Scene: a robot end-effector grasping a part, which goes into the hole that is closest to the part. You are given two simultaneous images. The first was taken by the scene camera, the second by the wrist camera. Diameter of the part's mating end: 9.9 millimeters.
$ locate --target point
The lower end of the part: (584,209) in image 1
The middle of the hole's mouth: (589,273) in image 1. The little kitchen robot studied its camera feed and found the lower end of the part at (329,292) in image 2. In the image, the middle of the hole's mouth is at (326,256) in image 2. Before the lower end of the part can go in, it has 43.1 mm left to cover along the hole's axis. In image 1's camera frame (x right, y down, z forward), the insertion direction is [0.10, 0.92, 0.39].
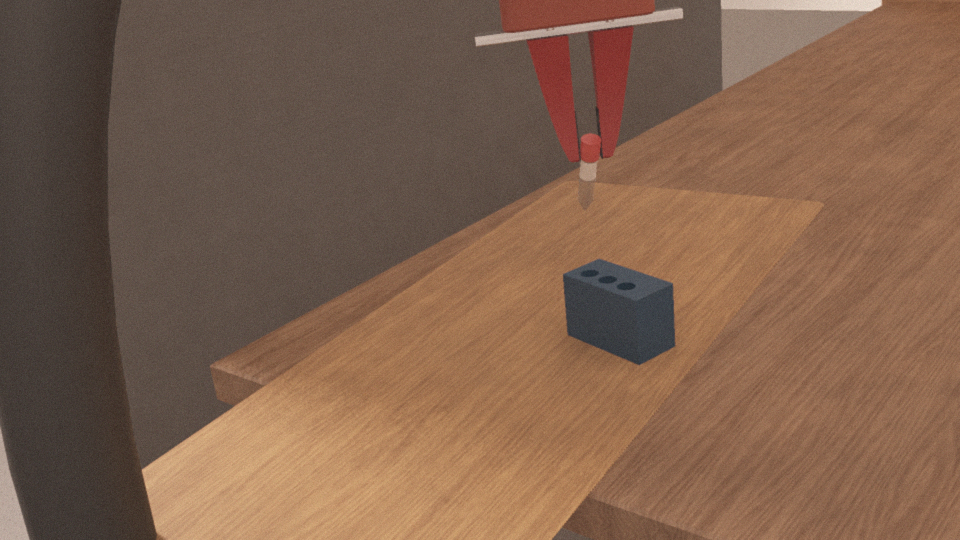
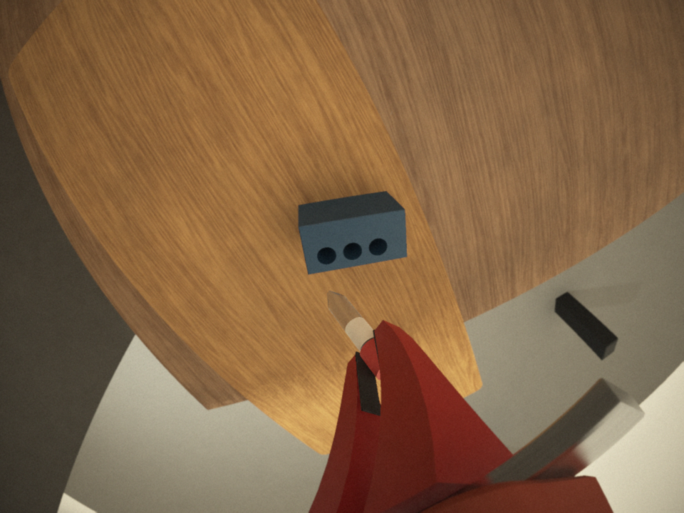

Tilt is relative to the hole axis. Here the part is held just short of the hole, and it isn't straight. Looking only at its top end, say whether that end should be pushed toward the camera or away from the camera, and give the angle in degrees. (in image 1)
Away from the camera, 19°
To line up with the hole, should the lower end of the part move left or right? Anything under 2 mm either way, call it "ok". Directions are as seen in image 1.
ok
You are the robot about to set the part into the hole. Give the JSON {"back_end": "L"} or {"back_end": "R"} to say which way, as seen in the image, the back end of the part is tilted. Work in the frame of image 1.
{"back_end": "R"}
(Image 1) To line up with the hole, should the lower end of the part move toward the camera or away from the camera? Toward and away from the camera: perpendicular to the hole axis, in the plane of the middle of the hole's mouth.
Toward
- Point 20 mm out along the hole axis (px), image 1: (587,244)
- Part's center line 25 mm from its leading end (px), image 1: (587,177)
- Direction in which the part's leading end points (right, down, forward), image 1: [-0.01, 0.74, 0.68]
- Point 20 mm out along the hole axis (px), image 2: (329,271)
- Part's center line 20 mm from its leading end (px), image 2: (348,317)
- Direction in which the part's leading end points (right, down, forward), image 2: [-0.46, -0.47, 0.75]
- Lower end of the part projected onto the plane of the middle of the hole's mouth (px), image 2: (322,254)
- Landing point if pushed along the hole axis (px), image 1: (588,271)
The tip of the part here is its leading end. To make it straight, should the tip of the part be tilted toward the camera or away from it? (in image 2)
The tip should be tilted 8° away from the camera.
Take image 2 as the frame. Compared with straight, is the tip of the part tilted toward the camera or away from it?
The tip is tilted 8° toward the camera.
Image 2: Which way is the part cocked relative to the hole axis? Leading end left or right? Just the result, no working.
Left
